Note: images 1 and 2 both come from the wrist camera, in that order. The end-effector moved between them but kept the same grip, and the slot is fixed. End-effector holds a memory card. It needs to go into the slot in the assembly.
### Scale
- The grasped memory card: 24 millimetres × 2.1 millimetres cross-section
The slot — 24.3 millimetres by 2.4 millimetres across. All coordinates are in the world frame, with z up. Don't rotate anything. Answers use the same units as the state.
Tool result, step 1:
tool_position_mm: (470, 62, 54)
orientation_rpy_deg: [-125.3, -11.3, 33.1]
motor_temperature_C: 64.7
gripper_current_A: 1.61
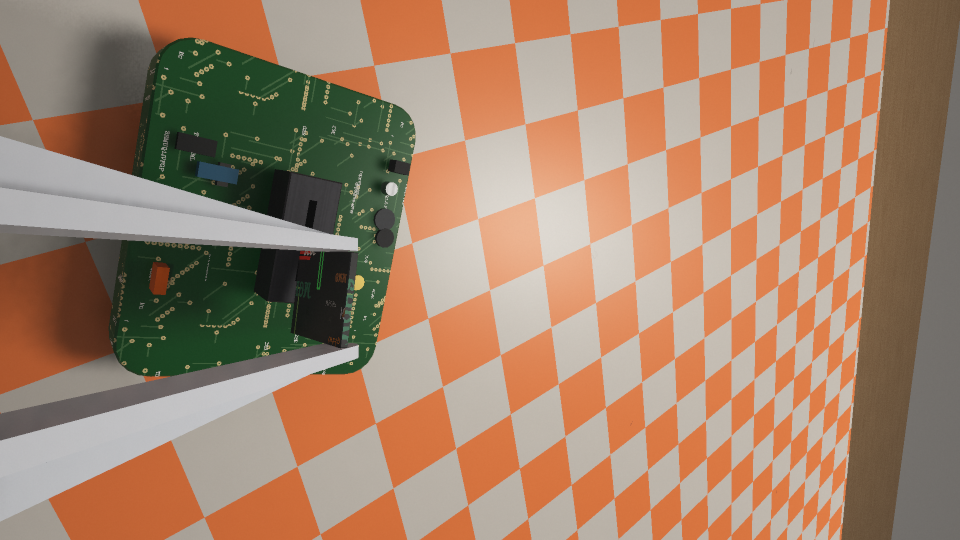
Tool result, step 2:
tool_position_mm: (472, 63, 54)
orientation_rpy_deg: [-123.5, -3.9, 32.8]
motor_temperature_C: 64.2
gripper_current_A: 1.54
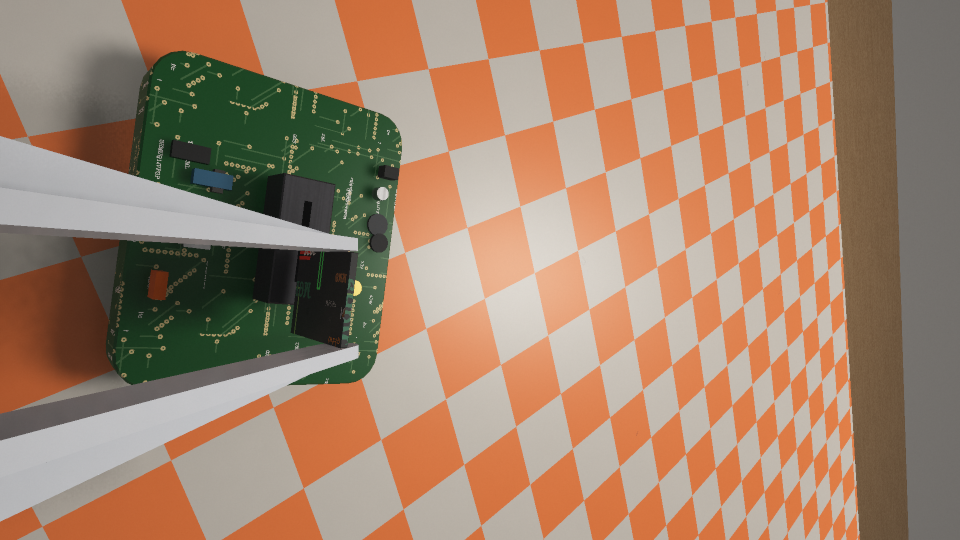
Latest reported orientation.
[-123.5, -3.9, 32.8]
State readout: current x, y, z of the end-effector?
(472, 63, 54)
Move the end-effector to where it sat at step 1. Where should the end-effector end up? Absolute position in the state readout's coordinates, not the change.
(470, 62, 54)
